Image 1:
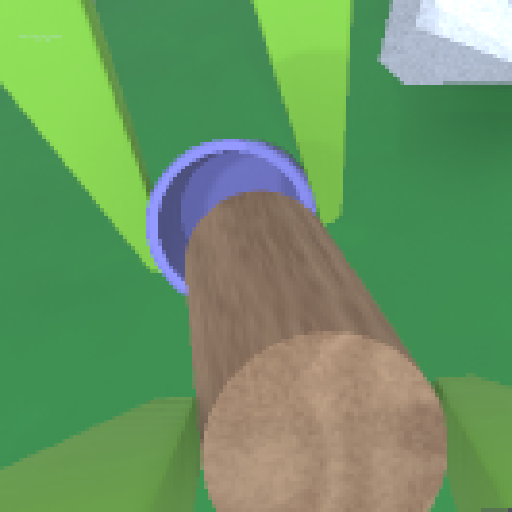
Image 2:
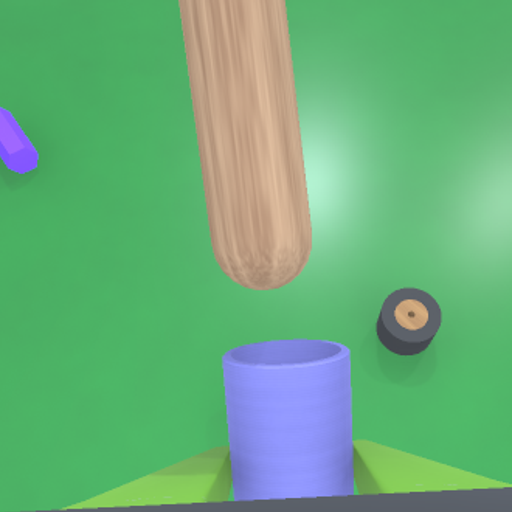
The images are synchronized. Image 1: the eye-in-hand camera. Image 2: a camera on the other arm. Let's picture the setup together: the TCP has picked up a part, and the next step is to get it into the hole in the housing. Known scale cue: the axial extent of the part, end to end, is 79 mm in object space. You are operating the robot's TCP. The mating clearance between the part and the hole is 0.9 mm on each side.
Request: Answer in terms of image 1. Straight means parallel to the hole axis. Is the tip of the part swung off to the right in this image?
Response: No.
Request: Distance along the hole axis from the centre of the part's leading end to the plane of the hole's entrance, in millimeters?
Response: 11.1 mm
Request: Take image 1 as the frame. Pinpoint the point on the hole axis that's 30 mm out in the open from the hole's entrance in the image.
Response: [217, 239]
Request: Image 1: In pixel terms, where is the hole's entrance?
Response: [231, 224]
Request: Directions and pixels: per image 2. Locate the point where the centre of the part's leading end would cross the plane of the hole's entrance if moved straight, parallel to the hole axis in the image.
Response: [272, 347]
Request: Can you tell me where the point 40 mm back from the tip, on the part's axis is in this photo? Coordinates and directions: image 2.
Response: [240, 63]
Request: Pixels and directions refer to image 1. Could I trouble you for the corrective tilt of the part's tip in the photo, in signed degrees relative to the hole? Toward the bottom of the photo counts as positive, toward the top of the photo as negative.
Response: +7°
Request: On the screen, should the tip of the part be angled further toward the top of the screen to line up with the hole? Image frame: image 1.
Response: No
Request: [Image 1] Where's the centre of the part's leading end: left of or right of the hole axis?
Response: Right
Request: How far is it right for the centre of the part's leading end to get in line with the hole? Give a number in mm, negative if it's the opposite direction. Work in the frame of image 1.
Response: -3.6
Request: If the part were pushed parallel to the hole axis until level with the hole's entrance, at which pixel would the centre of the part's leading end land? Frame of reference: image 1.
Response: [258, 245]
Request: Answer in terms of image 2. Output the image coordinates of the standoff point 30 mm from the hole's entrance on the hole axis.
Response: [276, 179]
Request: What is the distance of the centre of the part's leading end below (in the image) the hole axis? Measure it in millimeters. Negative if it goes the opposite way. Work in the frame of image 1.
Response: 2.9
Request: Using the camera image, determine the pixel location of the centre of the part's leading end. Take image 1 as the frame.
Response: [254, 251]
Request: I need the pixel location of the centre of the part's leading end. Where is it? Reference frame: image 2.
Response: [268, 289]
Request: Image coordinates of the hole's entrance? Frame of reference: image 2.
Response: [286, 351]
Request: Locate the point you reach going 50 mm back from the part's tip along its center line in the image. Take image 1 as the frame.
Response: [290, 351]
